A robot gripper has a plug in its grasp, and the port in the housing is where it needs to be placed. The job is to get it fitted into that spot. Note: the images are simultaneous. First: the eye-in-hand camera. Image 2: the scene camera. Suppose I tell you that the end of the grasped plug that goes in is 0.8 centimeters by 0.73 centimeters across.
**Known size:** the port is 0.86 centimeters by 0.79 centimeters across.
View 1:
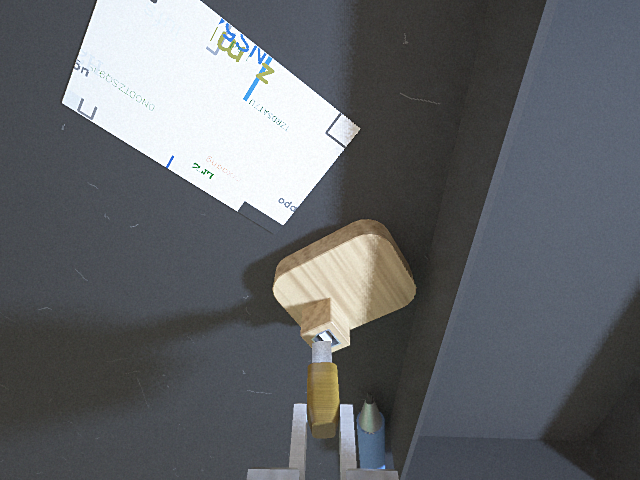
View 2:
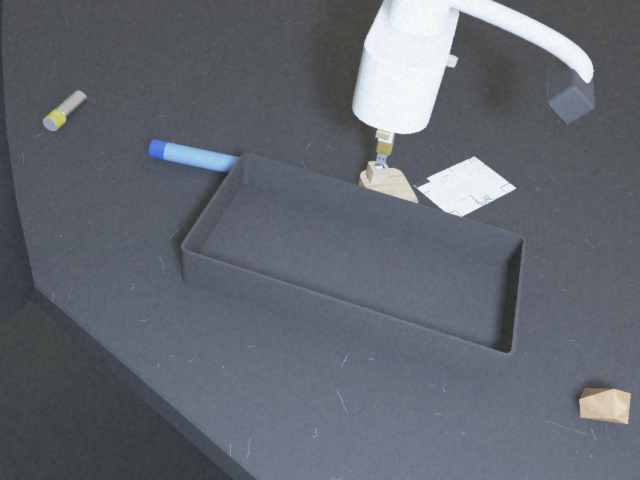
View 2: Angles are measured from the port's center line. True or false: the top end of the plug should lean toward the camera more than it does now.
False

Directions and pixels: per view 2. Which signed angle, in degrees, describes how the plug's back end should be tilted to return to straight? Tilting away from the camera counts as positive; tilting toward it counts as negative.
+2°

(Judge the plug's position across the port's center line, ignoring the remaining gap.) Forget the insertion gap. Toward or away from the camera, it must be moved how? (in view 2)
Toward the camera

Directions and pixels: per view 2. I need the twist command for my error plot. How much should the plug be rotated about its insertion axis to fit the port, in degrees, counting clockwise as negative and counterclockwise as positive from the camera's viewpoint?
32°
